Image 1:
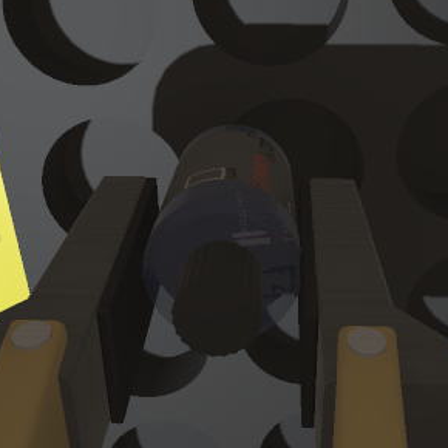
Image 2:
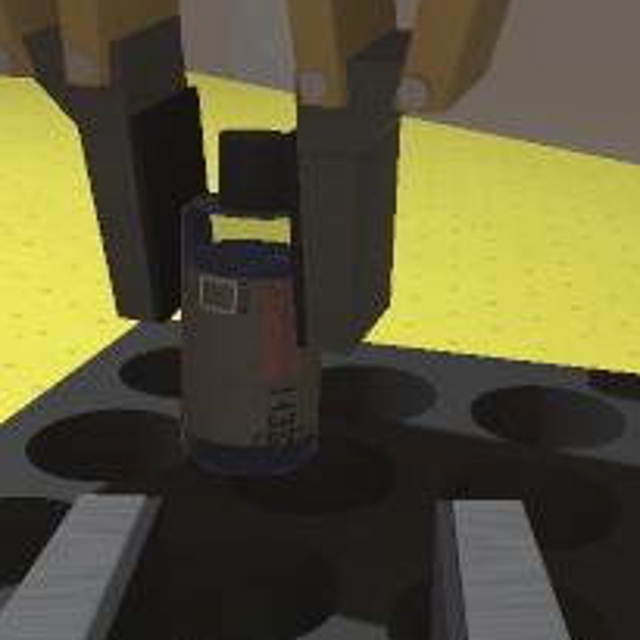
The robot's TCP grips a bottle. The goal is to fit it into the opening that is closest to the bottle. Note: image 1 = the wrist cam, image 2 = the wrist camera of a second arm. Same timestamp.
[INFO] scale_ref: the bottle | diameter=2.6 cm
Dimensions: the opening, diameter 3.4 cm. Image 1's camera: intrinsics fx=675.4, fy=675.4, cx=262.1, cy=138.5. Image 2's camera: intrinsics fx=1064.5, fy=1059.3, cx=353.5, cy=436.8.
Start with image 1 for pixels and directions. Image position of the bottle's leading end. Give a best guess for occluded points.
(234, 177)

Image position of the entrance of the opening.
(289, 170)

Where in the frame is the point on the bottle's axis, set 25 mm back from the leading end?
(228, 220)

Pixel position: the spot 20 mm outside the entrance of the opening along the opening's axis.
(290, 203)

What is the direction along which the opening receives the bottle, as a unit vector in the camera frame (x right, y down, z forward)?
[0.03, -0.29, 0.96]

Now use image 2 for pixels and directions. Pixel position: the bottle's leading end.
(249, 451)

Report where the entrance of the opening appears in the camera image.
(311, 471)

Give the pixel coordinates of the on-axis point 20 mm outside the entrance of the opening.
(313, 375)

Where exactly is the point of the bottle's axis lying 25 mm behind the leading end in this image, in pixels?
(252, 329)

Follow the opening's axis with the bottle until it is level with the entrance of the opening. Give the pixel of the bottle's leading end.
(249, 461)

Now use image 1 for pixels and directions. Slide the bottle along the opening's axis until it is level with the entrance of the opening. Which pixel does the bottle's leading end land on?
(234, 173)

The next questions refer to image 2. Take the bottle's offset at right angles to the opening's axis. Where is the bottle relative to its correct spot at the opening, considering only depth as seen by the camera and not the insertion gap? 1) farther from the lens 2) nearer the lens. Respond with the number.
1

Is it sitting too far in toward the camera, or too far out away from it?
Too far out away from it

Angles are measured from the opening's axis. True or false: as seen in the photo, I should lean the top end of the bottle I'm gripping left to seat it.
True

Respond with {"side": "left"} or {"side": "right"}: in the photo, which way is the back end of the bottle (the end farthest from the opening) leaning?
{"side": "right"}

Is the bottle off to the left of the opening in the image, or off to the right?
It's off to the left.

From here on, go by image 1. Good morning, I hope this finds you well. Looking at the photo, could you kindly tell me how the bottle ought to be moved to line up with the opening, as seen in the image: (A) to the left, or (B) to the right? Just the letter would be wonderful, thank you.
B
